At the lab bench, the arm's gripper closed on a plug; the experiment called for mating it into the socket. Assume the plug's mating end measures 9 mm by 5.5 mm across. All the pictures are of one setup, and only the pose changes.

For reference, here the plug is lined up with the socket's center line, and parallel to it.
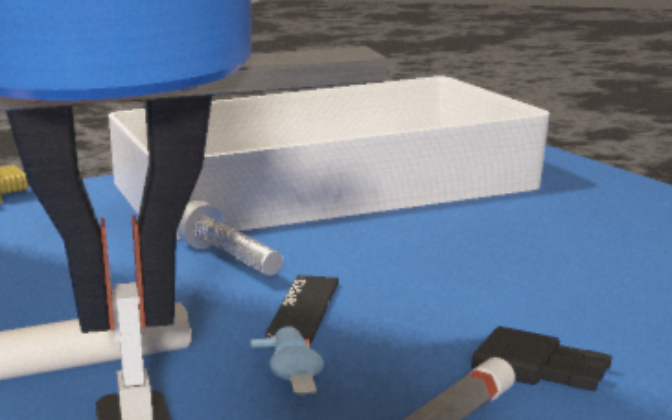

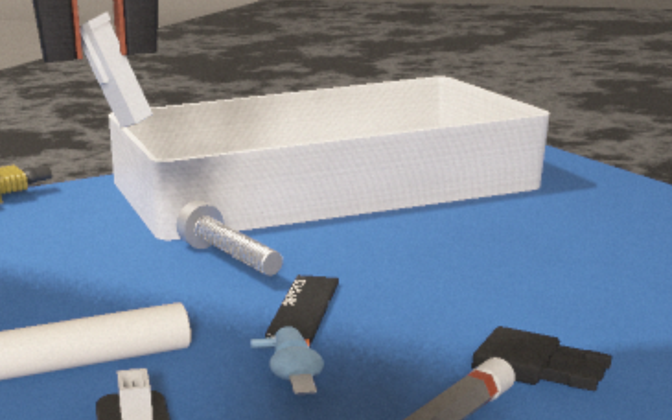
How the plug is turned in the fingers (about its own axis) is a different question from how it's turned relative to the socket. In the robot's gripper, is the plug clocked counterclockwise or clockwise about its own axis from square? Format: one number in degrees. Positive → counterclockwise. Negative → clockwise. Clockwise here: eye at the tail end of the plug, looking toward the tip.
21
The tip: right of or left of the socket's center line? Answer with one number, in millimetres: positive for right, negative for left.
6.1
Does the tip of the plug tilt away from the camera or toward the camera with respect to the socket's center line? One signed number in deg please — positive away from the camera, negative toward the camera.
-6

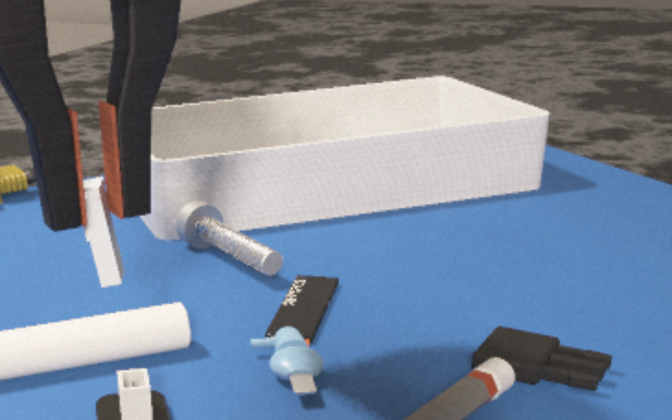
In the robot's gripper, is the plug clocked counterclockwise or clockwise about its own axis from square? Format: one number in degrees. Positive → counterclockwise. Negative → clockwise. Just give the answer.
-27
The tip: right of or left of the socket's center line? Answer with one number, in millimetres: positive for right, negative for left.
-3.2

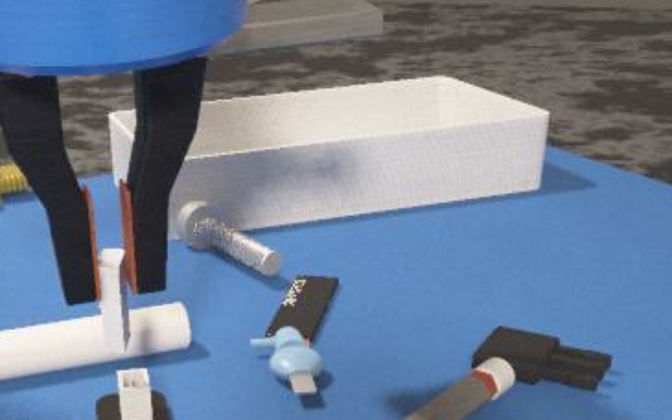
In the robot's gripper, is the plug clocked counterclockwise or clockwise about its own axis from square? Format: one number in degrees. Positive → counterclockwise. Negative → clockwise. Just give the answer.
-22
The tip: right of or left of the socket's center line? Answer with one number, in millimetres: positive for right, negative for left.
-3.5
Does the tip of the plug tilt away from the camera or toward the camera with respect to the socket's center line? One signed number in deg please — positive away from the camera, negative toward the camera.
7

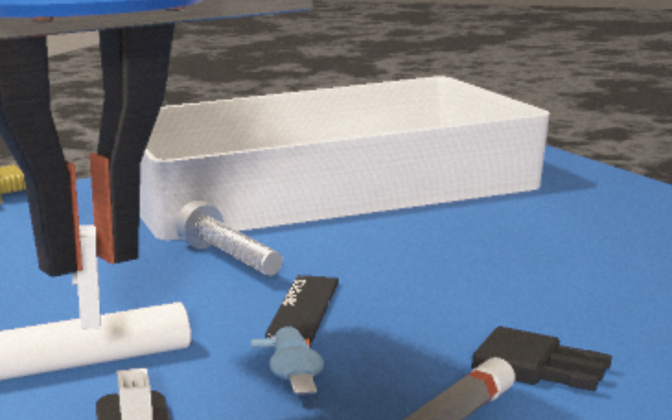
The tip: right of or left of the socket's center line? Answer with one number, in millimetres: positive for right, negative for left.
-10.5
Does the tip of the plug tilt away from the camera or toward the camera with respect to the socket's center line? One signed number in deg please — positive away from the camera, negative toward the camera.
-2

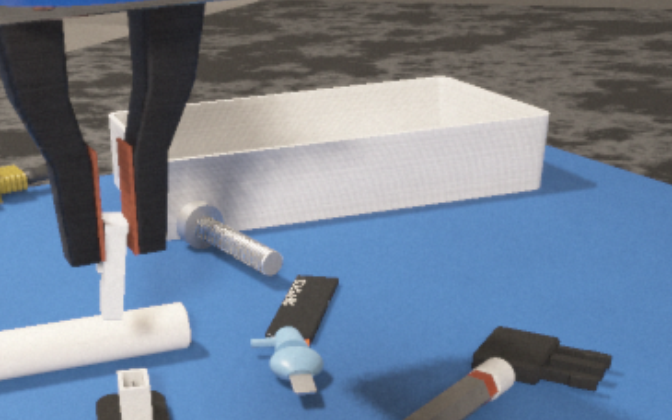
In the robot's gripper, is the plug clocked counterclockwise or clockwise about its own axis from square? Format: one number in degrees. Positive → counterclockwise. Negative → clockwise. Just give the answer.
-13
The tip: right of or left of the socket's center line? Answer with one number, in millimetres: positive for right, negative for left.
-4.7

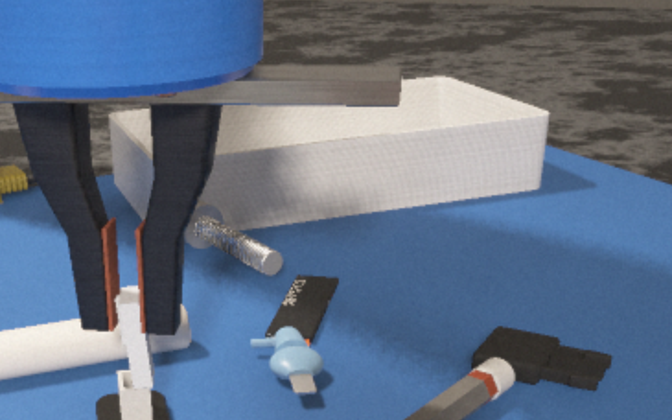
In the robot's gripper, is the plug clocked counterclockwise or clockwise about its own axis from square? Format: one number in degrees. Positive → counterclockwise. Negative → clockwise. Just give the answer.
11
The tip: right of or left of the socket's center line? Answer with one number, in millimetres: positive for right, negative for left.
3.1
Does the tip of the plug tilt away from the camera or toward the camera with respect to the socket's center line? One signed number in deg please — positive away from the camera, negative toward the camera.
3

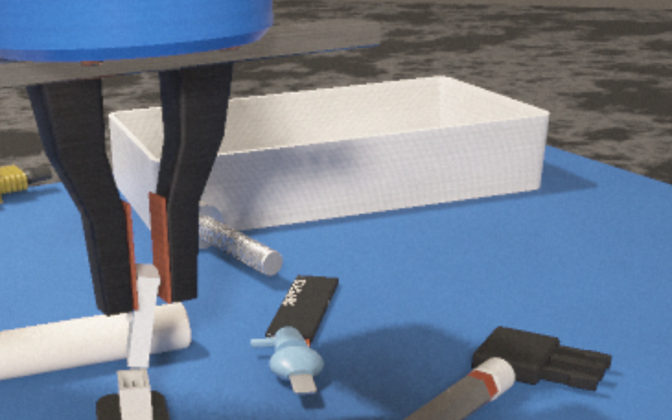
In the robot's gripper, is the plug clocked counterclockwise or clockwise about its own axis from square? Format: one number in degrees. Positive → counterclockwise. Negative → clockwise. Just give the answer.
-17
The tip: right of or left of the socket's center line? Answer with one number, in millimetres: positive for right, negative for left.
1.3
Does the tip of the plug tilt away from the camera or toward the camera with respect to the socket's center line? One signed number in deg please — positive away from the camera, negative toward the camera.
0
